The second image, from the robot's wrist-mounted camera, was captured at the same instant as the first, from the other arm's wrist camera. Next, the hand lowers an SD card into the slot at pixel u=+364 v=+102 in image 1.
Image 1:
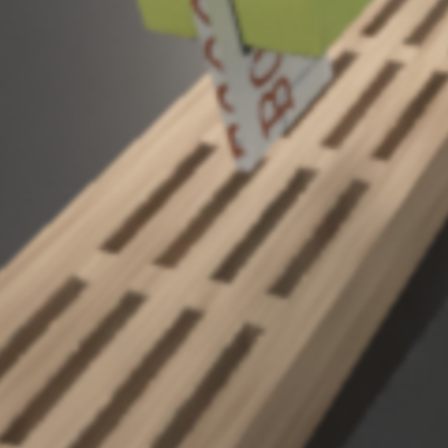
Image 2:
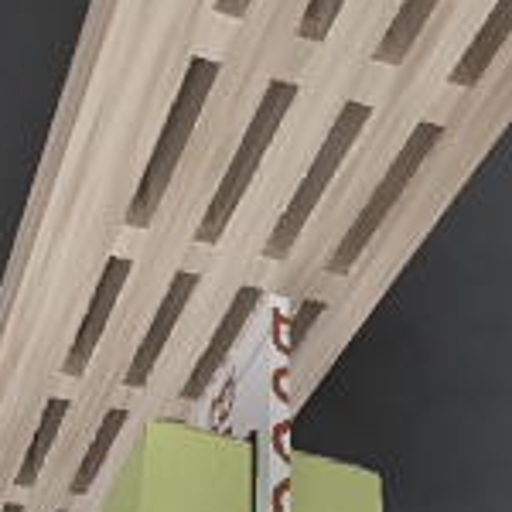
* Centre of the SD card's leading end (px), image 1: [287, 120]
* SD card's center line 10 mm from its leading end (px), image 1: [274, 64]
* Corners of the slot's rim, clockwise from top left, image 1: [389, 59], [405, 63], [336, 148], [319, 144]
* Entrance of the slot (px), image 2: [312, 188]
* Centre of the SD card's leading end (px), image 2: [240, 357]
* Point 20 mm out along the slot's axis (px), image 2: [330, 326]
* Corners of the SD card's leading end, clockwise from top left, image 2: [270, 292], [287, 297], [214, 413], [198, 409]
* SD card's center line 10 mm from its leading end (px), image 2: [238, 425]
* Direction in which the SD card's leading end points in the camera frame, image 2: [0.02, -0.77, 0.63]
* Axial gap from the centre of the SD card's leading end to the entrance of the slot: 9.9 mm
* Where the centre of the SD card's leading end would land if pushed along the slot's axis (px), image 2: [236, 294]
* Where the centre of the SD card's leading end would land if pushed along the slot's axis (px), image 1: [295, 172]

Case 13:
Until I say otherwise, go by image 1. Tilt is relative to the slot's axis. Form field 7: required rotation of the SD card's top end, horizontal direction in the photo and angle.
Right, 3°

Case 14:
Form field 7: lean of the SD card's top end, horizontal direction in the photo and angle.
Left, 3°

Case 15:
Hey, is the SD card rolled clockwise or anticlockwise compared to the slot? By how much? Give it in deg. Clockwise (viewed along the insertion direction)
0 degrees

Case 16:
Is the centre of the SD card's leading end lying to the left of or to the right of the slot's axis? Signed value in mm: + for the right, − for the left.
-11.8

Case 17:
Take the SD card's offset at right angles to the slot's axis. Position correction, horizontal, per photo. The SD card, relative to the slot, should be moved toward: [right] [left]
Right

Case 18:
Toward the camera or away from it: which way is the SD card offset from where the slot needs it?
Toward

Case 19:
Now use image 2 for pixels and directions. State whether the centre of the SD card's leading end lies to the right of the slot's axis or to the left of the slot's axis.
Left

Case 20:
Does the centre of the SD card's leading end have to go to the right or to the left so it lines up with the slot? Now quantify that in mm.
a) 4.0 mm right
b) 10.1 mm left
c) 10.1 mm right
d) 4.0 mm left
c
